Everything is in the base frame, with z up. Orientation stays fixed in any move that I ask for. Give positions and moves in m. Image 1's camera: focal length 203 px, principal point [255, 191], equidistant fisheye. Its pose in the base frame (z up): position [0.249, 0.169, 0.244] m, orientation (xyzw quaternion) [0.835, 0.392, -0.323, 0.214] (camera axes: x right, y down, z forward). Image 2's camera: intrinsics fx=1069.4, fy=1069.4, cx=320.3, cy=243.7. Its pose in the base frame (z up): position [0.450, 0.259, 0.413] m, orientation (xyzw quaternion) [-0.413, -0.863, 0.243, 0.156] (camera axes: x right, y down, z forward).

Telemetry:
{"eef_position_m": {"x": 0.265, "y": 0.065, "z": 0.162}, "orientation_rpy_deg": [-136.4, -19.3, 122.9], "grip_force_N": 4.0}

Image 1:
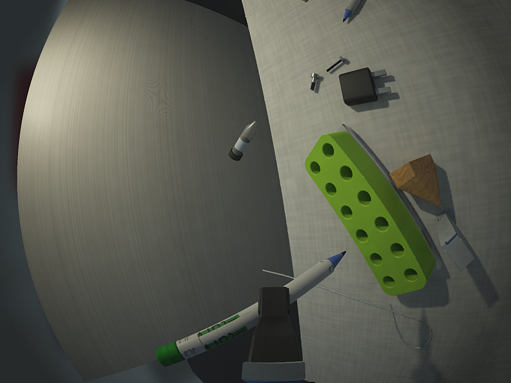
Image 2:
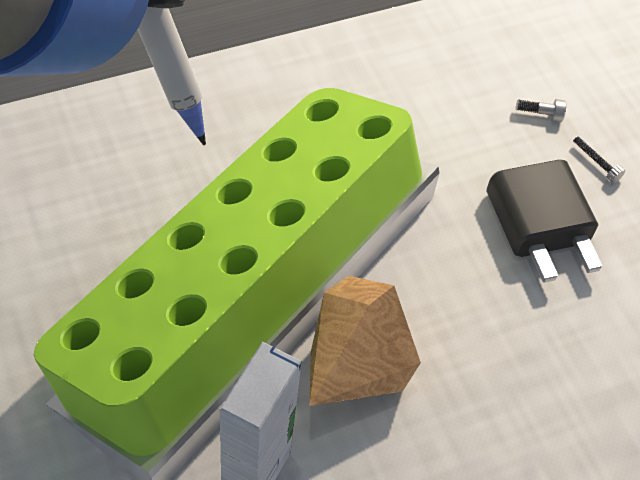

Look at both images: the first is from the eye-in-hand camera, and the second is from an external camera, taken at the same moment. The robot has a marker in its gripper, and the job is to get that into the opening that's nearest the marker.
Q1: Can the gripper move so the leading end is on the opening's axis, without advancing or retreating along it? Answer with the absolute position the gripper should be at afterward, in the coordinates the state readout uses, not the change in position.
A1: {"x": 0.268, "y": 0.064, "z": 0.162}
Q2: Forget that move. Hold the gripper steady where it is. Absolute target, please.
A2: {"x": 0.265, "y": 0.065, "z": 0.162}
